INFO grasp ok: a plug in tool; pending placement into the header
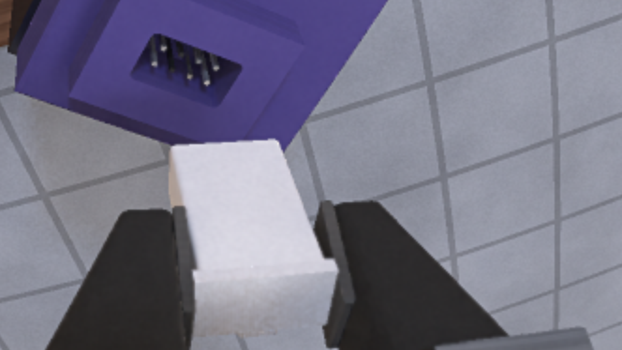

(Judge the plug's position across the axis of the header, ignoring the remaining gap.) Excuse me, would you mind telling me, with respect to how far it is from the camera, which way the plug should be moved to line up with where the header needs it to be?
Nearer the camera
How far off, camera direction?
4.3 mm too far from the camera.
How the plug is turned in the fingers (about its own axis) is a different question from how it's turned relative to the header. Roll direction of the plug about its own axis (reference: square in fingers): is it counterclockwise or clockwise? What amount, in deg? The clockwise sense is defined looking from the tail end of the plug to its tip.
0°
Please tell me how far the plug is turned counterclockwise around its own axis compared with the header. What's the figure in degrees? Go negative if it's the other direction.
25
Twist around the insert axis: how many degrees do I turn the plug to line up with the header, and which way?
25°, clockwise
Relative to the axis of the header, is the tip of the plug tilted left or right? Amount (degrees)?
3° left
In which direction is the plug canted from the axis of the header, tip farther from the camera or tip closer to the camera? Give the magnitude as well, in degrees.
3° farther
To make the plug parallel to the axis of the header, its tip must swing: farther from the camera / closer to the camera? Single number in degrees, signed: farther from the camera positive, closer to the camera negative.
-3
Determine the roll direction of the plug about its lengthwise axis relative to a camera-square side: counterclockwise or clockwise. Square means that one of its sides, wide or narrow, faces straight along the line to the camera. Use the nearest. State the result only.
clockwise
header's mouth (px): (186, 71)
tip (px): (222, 166)
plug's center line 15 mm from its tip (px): (244, 237)
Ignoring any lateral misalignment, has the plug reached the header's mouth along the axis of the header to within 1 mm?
no
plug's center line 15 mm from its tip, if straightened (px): (238, 243)
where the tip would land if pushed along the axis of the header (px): (207, 90)
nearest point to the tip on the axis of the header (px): (200, 146)
